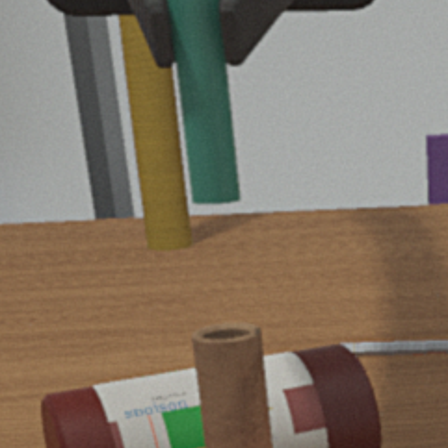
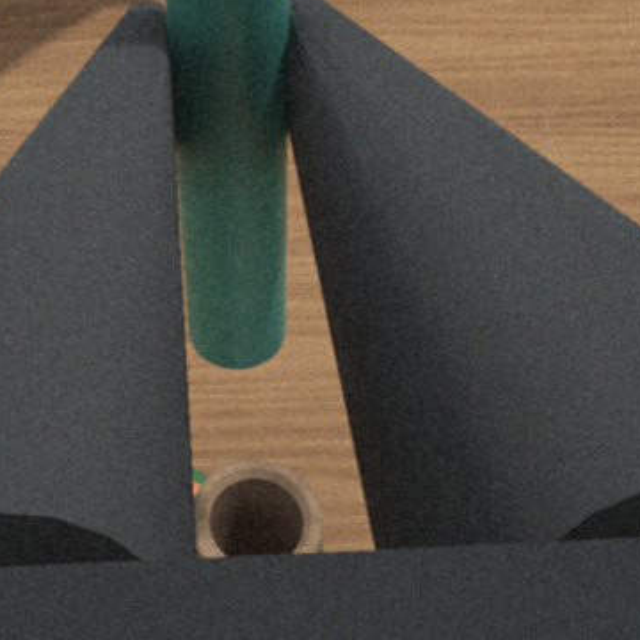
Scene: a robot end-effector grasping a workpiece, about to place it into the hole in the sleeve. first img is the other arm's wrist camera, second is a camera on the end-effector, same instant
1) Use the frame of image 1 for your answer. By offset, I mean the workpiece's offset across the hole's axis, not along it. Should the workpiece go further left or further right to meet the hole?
left
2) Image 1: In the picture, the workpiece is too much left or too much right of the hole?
Too much right
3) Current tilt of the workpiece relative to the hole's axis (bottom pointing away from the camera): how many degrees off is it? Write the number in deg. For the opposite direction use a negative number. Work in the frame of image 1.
0
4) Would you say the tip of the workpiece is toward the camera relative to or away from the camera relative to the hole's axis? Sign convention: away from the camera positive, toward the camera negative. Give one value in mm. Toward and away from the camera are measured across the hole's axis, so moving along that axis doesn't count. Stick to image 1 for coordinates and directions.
-5.8
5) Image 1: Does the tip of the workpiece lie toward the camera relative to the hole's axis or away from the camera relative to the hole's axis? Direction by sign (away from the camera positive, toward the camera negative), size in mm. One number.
-5.8
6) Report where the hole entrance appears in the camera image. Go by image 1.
(226, 331)
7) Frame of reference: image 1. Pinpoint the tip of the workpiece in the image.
(216, 200)
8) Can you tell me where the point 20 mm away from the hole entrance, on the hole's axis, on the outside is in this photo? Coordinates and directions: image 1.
(218, 266)
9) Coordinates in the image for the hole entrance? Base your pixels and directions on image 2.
(256, 517)
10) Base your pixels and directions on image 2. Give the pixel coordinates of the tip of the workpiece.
(236, 328)
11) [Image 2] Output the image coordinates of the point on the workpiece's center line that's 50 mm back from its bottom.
(228, 57)
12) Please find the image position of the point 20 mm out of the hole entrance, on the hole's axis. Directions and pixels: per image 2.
(254, 444)
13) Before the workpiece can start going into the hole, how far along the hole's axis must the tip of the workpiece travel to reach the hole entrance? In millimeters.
39.9 mm
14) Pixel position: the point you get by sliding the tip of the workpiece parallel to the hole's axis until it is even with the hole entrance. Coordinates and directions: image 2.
(241, 484)
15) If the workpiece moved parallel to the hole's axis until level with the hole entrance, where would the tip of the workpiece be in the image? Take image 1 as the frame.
(231, 336)
